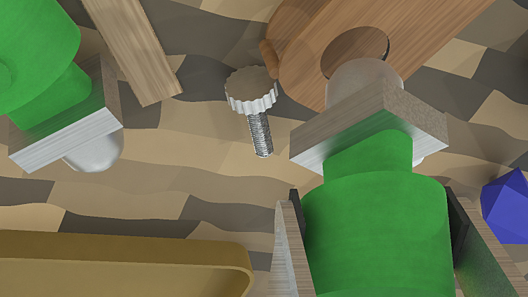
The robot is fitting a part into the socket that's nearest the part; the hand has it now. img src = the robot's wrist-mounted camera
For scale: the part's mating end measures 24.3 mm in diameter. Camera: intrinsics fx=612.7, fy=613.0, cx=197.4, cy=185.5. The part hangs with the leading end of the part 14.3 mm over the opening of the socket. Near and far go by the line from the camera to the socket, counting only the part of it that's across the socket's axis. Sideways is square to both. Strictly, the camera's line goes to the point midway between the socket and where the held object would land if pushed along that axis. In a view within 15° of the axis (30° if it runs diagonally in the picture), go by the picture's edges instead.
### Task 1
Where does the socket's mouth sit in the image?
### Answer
(354, 56)
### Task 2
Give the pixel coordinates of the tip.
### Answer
(363, 77)
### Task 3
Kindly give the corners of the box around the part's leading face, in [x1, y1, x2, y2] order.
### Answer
[333, 57, 394, 95]
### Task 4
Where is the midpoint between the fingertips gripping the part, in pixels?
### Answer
(364, 211)
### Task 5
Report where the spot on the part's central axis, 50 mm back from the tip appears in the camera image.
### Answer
(367, 216)
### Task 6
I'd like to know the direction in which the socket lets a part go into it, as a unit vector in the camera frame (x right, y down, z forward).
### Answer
[-0.17, -0.76, 0.63]
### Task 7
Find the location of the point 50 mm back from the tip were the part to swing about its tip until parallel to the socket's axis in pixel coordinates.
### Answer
(425, 195)
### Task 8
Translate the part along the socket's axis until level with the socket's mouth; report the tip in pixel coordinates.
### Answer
(349, 50)
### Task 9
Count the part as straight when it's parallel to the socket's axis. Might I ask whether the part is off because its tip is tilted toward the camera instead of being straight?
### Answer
Yes
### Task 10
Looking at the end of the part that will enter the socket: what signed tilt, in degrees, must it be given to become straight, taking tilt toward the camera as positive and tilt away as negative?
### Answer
-2°
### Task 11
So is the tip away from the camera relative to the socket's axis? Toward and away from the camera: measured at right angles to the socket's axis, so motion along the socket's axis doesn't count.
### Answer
No
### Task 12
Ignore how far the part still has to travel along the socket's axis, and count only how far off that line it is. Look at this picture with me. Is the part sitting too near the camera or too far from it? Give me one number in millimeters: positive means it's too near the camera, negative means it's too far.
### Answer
+4.0 mm
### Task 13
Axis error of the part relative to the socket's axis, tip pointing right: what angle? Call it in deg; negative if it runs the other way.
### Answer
20
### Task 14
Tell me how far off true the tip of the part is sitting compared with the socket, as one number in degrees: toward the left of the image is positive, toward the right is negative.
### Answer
-20°
